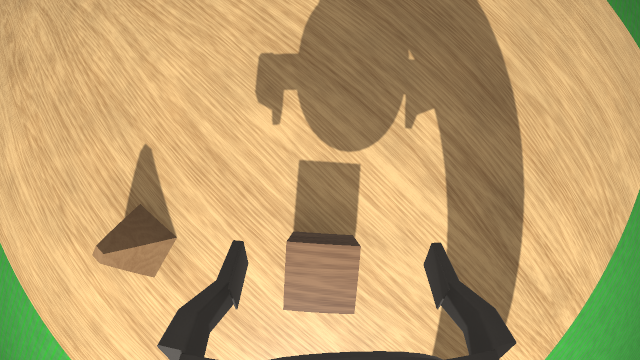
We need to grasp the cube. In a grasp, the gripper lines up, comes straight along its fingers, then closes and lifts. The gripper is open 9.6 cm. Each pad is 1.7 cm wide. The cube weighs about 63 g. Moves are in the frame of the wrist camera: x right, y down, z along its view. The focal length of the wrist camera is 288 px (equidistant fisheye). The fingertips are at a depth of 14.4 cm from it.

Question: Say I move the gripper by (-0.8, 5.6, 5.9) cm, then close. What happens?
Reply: It slips out as the fingers close.
